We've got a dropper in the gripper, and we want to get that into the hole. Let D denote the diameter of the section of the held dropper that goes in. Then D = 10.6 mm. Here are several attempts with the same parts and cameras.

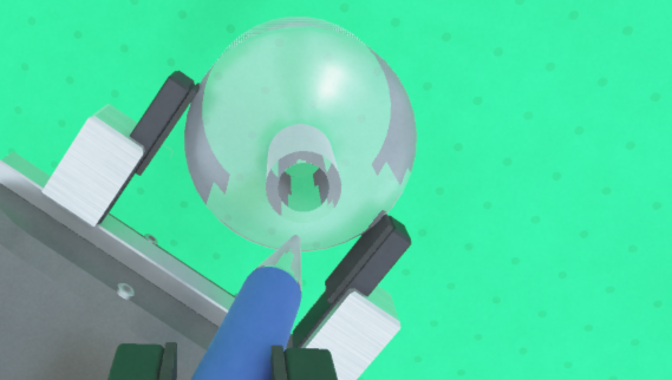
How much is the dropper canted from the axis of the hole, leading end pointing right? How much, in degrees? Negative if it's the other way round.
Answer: +10

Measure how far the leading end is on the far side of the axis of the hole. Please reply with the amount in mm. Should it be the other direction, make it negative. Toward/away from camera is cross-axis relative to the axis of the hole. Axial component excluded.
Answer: +11.2

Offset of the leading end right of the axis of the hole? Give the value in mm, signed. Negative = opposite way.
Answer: -2.5
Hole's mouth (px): (303, 187)

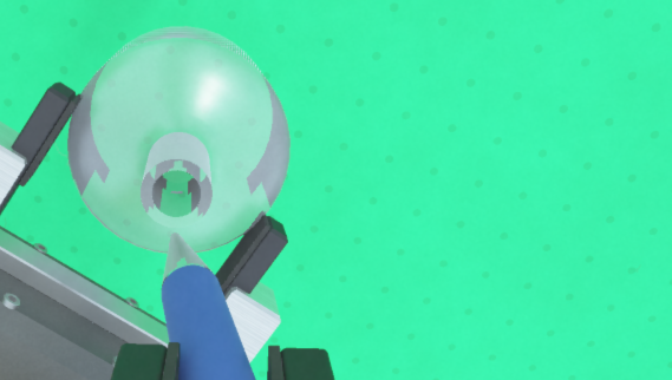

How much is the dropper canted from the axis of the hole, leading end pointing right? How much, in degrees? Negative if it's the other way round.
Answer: -7

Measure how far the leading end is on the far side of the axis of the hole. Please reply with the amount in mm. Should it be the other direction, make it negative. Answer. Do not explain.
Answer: +7.8
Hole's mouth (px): (176, 193)
